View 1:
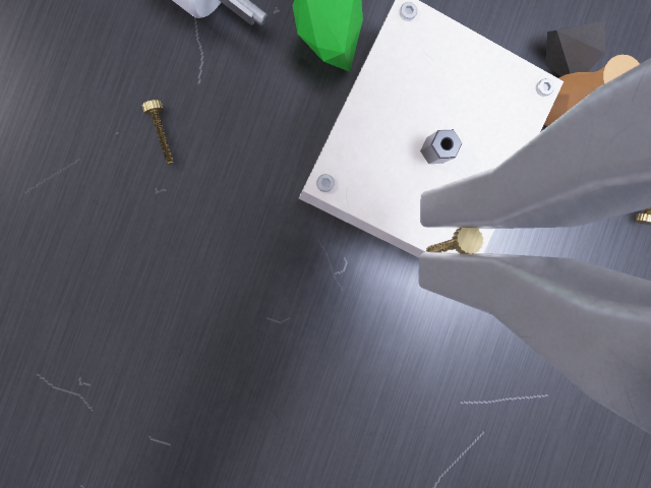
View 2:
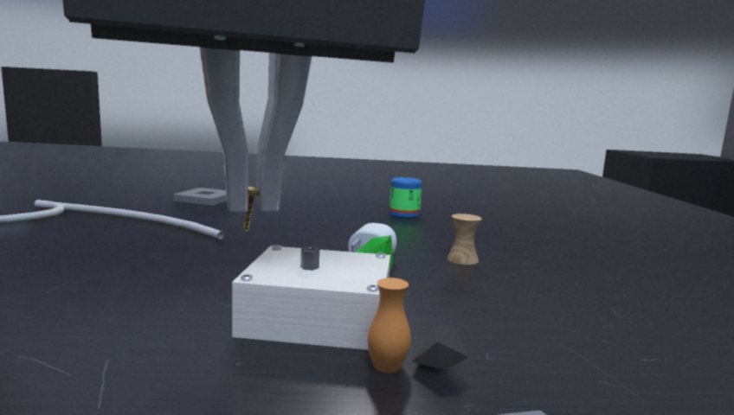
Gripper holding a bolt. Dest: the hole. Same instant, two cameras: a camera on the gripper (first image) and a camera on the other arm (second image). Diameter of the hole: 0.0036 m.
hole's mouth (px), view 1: (447, 143)
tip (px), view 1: (430, 250)
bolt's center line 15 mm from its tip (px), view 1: (454, 243)
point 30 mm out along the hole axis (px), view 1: (492, 119)
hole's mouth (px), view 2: (310, 248)
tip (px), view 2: (245, 229)
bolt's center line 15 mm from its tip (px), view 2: (250, 203)
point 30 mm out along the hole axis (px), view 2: (311, 194)
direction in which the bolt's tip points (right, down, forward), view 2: [-0.22, 0.95, 0.23]
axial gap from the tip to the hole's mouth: 10 mm
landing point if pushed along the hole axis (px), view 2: (245, 247)
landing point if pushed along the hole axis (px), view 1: (419, 249)

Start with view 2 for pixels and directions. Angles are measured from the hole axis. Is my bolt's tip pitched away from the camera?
Yes.

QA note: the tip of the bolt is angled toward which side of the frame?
Left

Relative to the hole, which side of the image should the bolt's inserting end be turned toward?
Right

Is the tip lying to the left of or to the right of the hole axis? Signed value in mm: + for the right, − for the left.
-35

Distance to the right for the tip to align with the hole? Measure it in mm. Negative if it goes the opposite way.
+35

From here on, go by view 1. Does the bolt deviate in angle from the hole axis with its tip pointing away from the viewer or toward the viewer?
toward

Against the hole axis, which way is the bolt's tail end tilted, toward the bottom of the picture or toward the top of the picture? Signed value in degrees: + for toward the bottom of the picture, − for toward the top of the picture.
-7.0
